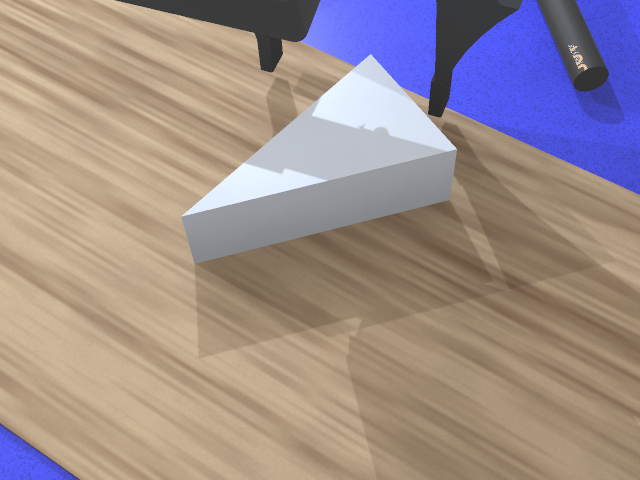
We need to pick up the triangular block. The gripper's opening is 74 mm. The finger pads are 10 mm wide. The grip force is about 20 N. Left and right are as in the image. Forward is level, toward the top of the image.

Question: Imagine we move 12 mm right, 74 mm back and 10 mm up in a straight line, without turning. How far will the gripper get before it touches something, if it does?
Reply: About 40 mm
